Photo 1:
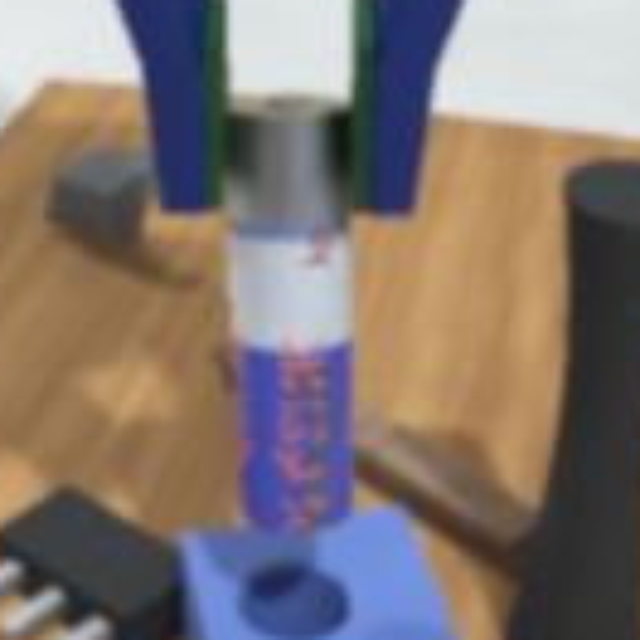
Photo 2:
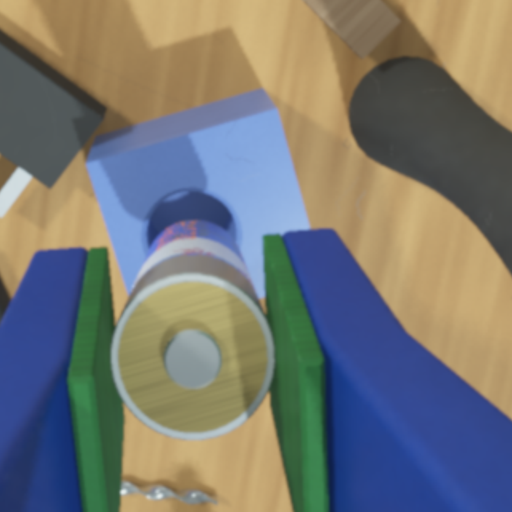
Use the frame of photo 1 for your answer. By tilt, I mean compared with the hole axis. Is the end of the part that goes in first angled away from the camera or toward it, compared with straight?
toward
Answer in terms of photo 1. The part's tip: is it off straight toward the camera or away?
Toward, by 13.3°.
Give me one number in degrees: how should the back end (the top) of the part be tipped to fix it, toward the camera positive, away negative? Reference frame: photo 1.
+13.3°
